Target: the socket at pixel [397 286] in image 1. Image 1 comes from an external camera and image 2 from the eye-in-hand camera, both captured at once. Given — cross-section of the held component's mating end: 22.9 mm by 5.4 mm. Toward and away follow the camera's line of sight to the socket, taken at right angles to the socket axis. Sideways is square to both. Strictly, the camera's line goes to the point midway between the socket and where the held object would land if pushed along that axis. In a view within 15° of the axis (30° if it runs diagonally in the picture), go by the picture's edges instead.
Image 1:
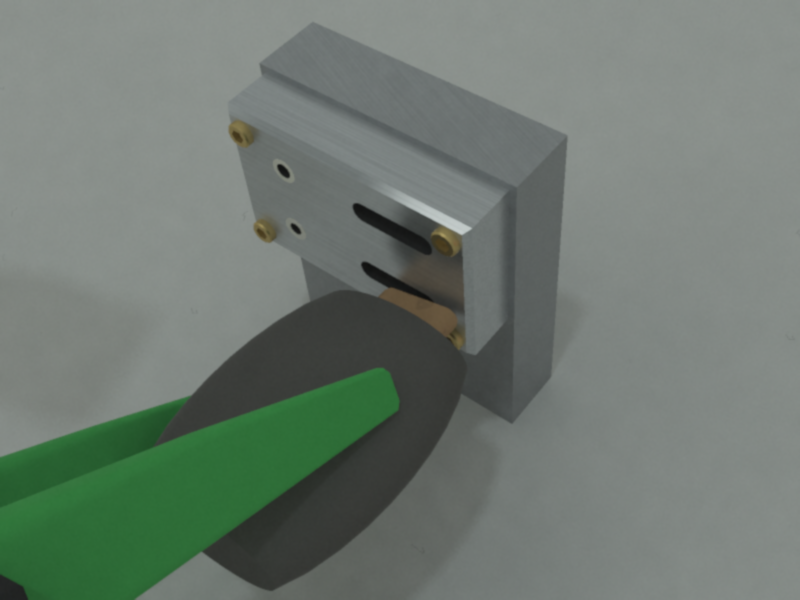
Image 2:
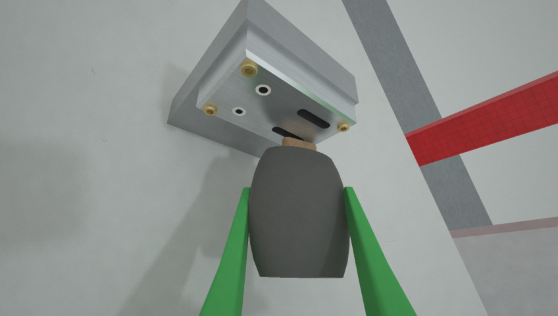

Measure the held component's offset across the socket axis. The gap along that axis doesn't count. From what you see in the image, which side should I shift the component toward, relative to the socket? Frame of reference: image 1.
The left

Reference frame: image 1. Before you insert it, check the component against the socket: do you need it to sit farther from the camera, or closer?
Farther

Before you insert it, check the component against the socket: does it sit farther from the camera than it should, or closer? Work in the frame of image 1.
Closer

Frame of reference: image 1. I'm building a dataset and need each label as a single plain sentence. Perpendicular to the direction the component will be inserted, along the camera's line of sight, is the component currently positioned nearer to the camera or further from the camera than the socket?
It is positioned nearer to the camera.

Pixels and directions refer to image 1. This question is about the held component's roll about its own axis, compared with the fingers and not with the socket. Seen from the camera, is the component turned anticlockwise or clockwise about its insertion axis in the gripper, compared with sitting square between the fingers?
Clockwise

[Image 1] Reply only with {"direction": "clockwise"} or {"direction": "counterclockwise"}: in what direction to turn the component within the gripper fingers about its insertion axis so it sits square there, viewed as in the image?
{"direction": "counterclockwise"}

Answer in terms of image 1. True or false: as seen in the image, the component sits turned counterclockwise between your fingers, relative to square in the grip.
False

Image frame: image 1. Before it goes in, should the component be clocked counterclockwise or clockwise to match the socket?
clockwise
